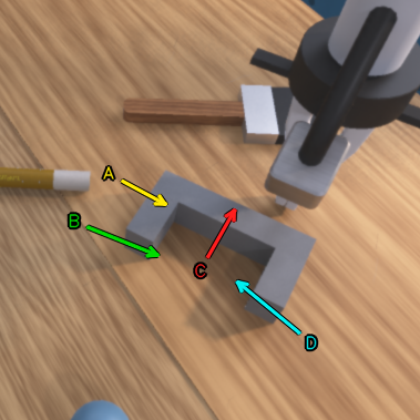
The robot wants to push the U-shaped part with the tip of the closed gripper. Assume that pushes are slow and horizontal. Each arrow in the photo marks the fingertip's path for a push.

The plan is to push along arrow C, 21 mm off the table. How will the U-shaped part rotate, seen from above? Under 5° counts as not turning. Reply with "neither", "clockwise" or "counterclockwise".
neither
